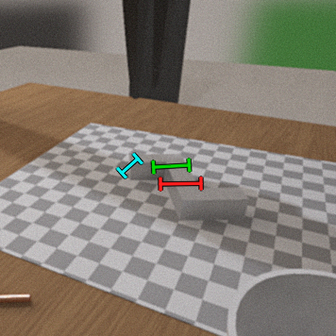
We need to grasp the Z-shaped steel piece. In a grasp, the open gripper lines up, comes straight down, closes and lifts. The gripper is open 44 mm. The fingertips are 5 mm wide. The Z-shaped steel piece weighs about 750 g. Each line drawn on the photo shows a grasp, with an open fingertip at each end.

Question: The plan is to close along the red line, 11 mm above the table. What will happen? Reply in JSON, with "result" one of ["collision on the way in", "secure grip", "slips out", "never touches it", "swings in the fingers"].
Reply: {"result": "secure grip"}
